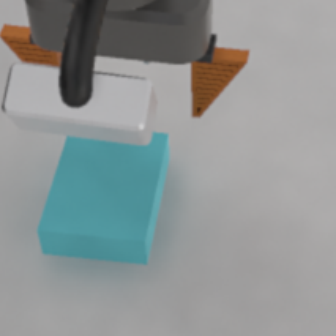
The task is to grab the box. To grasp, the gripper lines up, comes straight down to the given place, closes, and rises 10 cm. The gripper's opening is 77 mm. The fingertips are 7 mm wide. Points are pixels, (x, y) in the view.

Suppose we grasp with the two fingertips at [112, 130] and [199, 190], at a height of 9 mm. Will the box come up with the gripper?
No
